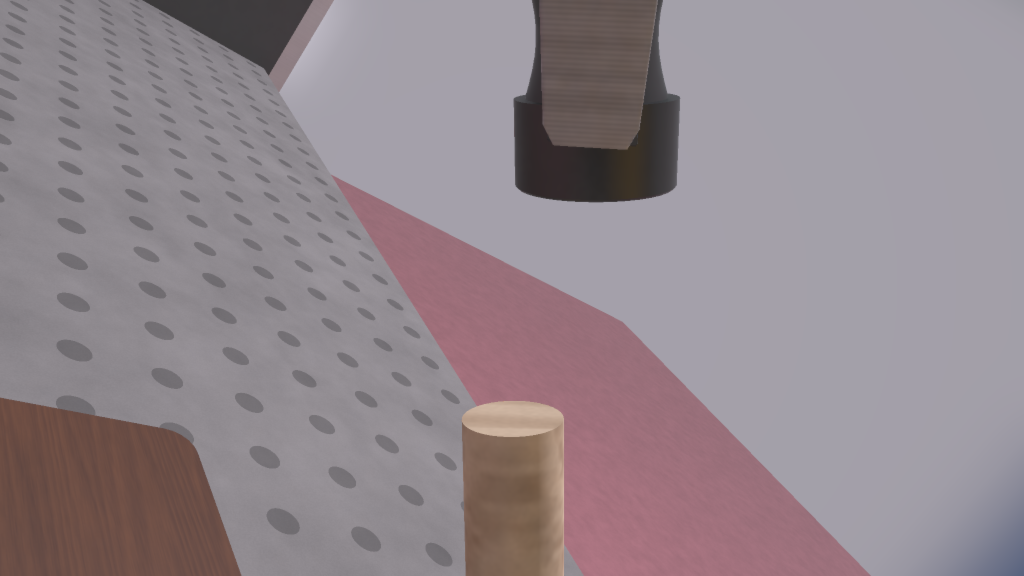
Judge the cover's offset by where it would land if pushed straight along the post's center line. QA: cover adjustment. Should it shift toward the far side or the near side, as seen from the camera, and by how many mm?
Near side, 2.1 mm

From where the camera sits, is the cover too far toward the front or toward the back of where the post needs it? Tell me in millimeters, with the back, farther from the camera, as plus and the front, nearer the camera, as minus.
+2.1 mm

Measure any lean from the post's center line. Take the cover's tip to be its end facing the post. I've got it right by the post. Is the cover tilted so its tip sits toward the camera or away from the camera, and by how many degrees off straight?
Tip away from the camera, 6°

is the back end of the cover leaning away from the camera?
no

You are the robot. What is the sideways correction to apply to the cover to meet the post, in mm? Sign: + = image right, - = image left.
-9.3 mm

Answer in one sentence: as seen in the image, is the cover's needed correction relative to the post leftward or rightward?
Its needed correction is leftward.
